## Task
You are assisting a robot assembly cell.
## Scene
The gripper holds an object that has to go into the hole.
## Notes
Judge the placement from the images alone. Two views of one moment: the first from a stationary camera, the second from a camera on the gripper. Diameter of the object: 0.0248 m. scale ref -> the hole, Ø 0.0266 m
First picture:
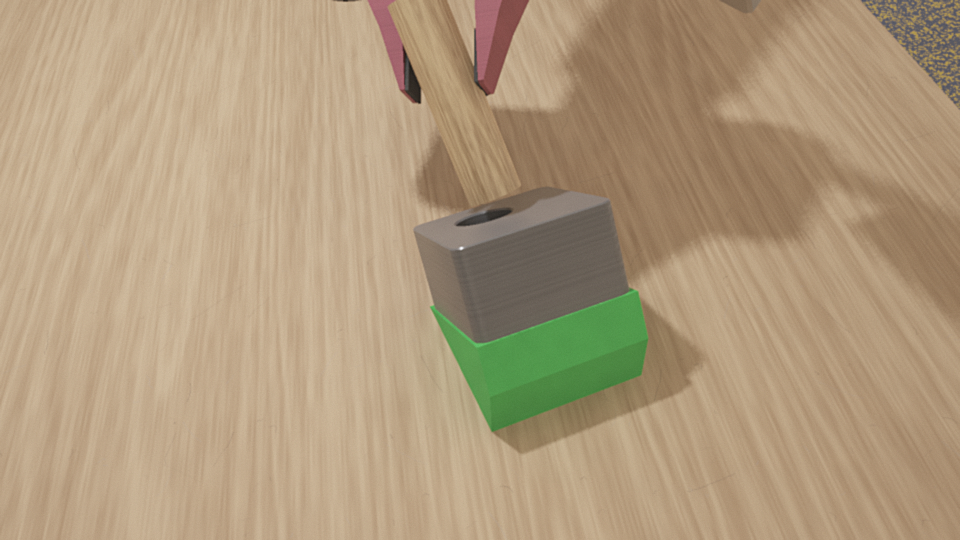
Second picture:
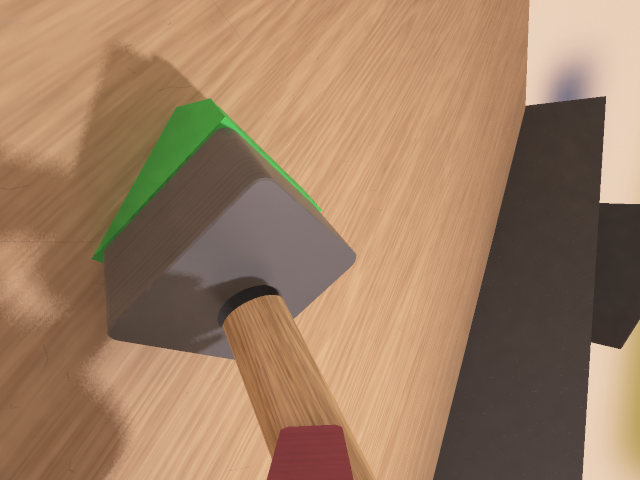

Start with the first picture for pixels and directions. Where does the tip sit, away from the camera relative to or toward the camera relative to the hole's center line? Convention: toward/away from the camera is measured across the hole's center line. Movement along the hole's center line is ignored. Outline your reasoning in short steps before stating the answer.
The first picture: tip at (495,195), hole at (483,216)
The second picture: tip at (254,315), hole at (251,309)
Let g be the gap along the axis, d the offset away from the first picture's camera, and s the offset to the right in the first picture
s ≈ 7.6 mm
In the first picture it looks 8.1 mm out along the axis: 0.98 g + 0.18 d = 8.1
In the second picture it looks 0.4 mm across the axis (right is positive): -0.97 d - 0.23 s = 0.4
Solving: g = 8.7 mm, d = -2.2 mm
=> Toward
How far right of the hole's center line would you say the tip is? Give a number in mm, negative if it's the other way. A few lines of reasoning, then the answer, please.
Tip at (495,195), hole at (483,216)
Gap along the axis ≈ 8.6 mm
Pushed straight in, it lands at (500,213)
Its miss has a component of 16.7 px right
Scale that way ≈ 2.2 px/mm
Offset = 16.7 / 2.2 = 7.6 mm
=> 7.6
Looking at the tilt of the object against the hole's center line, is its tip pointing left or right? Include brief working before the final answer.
Tip at (495,195)
50 mm back along its center line: (452,90)
If it were straight, that would be at (467,84)
The difference has a component of 16.1 px left
At about 2.29 px/mm, that's 16.1 / 2.29 = 7.0 mm
Its tail end leans asin(7.0 / 50) = 8° that way, so its tip points right
=> Right
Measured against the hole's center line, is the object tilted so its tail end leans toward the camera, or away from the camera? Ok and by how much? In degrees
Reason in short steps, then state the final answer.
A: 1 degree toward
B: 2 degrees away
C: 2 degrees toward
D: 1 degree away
If it were straight, the object would be seen about 81° from end-on
It's seen about 83° from end-on
Its tail end leans 83 - 81 = 2° away from the camera, so its tip points toward the camera
=> B
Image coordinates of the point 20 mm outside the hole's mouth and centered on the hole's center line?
(472,174)
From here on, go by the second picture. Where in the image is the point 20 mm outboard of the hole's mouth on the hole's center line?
(268,348)
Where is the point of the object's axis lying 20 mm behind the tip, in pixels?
(275,362)
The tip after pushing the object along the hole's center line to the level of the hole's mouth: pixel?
(247,298)
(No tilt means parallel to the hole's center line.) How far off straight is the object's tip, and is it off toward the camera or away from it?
8°, toward the camera
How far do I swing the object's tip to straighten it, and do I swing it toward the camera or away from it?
8°, away from the camera
